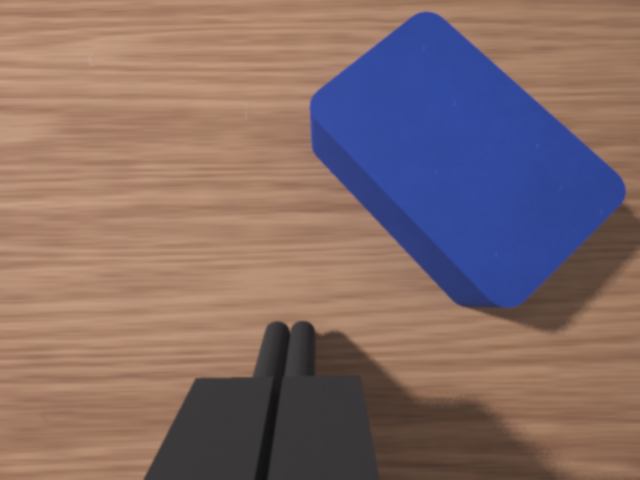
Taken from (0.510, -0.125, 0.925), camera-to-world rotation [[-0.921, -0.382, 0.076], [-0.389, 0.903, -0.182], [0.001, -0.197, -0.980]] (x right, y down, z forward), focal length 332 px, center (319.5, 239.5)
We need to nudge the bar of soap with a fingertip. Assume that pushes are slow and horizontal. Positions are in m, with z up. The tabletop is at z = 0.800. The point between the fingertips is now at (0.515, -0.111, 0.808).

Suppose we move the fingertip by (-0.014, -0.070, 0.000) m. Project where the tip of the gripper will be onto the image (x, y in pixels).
(401, 176)

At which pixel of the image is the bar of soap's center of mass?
(447, 163)

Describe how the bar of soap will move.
It slides, and turns clockwise by about 15° (seen from above).

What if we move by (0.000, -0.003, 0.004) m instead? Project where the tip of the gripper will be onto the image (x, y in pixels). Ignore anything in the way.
(293, 332)

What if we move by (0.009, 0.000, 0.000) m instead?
(266, 329)

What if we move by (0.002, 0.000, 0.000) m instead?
(285, 338)
